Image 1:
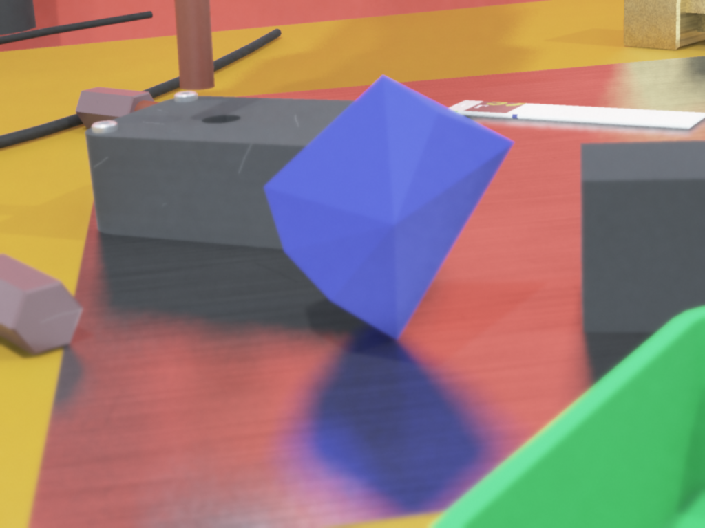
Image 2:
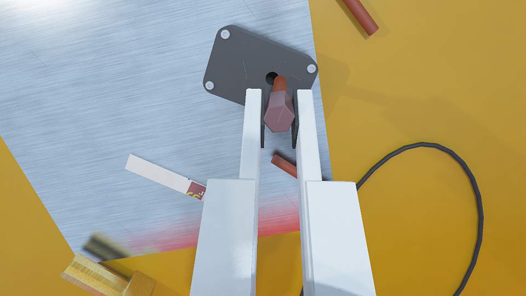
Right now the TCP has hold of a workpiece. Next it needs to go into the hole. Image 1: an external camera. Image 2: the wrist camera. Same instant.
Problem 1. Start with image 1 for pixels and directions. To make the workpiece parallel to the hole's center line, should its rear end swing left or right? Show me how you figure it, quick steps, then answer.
Tip at (197, 86)
10 mm back along its center line: (194, 43)
If it were straight, that would be at (193, 43)
The difference has a component of 1.7 px right
At about 4.37 px/mm, that's 1.7 / 4.37 = 0.4 mm
Its rear end leans asin(0.4 / 10) = 2° that way, so its tip points left
=> left

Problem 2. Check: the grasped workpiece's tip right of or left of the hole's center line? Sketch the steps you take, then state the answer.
Tip at (197, 86), hole at (221, 119)
Gap along the axis ≈ 7.8 mm
Pushed straight in, it lands at (200, 119)
Its miss has a component of 20.5 px left
Scale that way ≈ 4.29 px/mm
Offset = 20.5 / 4.29 = 4.8 mm
=> left
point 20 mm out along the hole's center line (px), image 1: (213, 33)
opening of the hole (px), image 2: (272, 78)
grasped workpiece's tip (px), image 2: (279, 81)
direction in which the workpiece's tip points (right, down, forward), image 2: [0.06, -0.42, 0.91]
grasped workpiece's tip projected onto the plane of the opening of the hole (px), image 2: (279, 79)

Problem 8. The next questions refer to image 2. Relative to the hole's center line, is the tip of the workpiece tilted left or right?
right

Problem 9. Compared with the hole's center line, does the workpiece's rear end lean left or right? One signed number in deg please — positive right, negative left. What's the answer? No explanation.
-2
